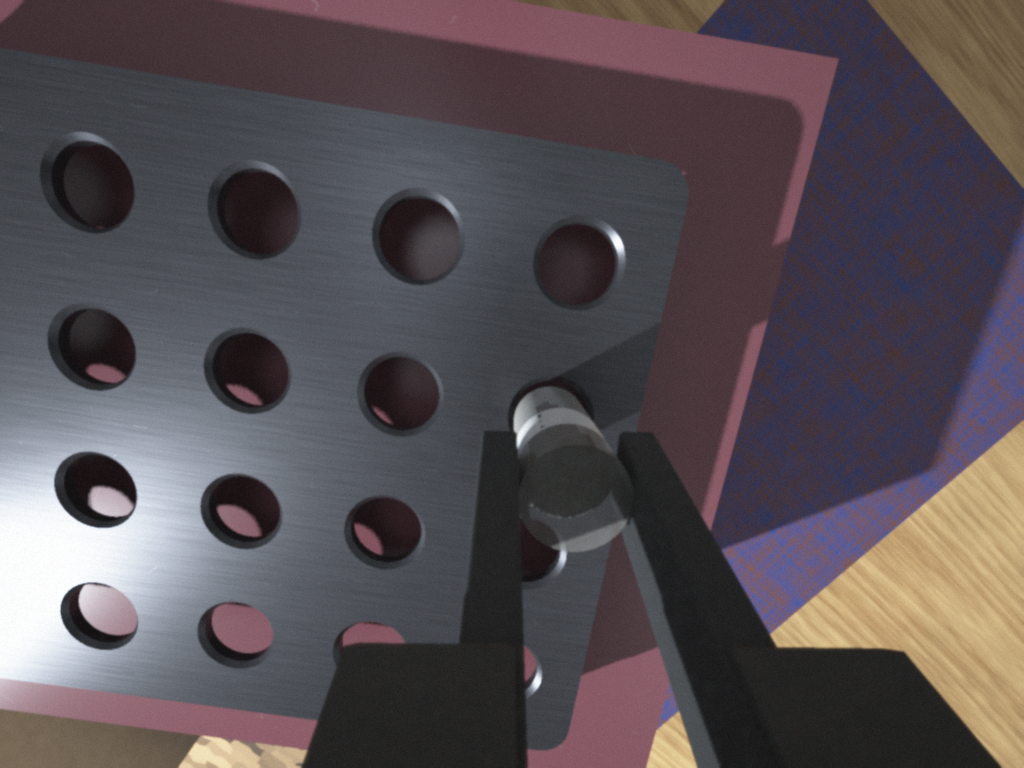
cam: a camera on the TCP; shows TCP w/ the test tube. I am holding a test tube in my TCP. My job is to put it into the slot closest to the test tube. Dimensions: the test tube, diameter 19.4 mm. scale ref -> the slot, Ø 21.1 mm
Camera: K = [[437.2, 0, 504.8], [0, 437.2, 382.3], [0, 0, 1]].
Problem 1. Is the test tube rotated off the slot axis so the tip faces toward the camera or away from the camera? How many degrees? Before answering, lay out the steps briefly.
If it were straight, the test tube would be seen about 17° from end-on
It's seen about 17° from end-on
Its back end leans 17 - 17 = 0°
=> 0°

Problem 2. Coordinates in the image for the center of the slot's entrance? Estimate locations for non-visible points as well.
[550, 418]

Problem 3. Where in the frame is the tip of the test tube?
[548, 420]

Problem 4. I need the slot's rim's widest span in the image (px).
76 px

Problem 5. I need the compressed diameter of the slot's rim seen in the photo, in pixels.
72 px

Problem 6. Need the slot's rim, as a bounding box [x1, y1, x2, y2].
[512, 381, 588, 454]

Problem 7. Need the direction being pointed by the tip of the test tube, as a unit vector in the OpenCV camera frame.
[0.00, -0.19, 0.98]

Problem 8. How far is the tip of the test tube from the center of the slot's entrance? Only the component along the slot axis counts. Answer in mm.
1.2 mm

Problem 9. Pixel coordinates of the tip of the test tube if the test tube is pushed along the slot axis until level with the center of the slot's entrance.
[548, 419]
